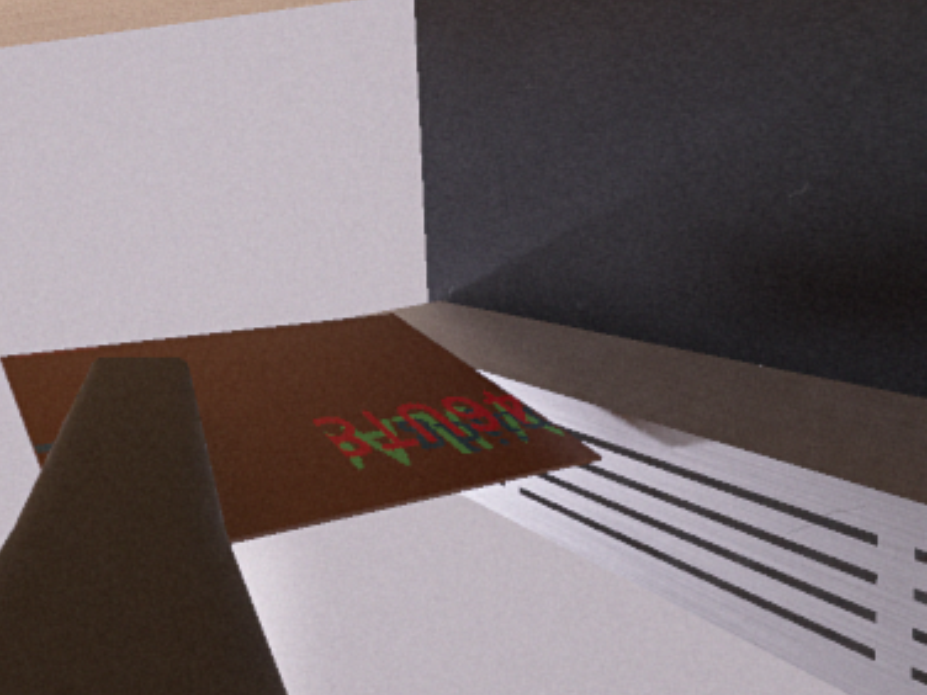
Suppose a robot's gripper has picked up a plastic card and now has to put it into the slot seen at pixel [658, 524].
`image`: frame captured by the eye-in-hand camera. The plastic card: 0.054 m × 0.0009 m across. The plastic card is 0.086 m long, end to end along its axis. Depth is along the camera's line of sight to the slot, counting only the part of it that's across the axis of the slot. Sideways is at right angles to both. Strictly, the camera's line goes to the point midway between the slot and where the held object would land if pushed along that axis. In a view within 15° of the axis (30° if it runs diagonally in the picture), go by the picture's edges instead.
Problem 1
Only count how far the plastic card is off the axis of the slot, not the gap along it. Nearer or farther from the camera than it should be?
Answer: farther
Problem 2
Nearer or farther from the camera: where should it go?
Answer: nearer
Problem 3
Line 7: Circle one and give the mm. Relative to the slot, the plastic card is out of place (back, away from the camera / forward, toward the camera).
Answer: Back, away from the camera, 20.7 mm
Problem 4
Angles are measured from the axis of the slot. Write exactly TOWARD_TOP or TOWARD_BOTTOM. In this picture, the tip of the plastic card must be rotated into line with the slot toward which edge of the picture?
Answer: TOWARD_TOP
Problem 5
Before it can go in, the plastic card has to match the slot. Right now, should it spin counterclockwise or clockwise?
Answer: counterclockwise
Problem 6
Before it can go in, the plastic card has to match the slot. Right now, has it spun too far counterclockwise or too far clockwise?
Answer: clockwise
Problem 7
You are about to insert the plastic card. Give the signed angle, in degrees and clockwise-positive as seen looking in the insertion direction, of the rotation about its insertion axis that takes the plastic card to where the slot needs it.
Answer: -16°
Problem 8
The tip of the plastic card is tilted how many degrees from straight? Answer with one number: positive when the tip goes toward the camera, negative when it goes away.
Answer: -2°
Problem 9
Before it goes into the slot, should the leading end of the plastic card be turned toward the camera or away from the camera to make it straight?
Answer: toward
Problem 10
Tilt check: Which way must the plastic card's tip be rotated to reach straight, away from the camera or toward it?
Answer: The tip must be rotated 2° toward the camera.
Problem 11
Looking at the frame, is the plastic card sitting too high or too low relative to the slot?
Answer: Too high
